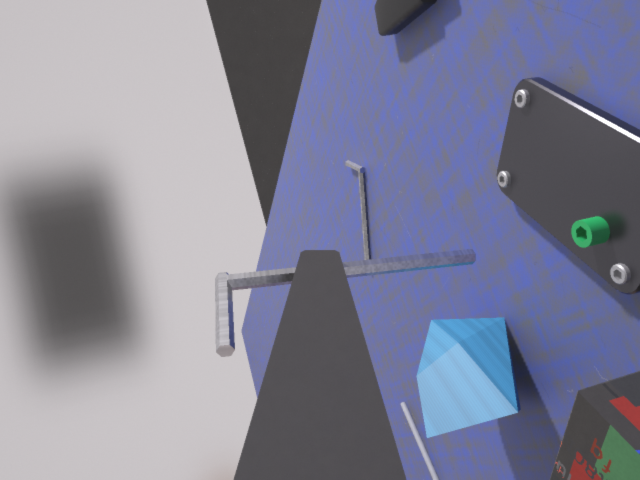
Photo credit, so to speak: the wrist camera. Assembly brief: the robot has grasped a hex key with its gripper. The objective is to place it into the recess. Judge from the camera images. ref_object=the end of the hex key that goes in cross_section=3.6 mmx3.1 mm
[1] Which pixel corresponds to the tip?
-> [473, 256]
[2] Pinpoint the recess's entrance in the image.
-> [581, 234]
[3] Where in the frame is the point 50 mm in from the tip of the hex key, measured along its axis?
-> [253, 279]
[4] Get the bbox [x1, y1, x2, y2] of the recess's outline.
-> [576, 226, 586, 241]
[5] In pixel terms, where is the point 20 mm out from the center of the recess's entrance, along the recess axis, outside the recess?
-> [511, 250]
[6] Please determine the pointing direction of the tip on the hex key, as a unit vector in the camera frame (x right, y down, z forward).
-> [0.99, -0.10, 0.12]
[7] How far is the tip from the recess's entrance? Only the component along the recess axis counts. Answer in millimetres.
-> 30.8 mm
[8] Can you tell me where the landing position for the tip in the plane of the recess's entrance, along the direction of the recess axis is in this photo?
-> [583, 231]
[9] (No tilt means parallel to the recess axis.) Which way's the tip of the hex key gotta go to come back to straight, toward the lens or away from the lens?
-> Away
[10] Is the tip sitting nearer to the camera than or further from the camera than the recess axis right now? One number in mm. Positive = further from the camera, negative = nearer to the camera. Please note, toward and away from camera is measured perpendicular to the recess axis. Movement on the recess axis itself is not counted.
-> -1.0
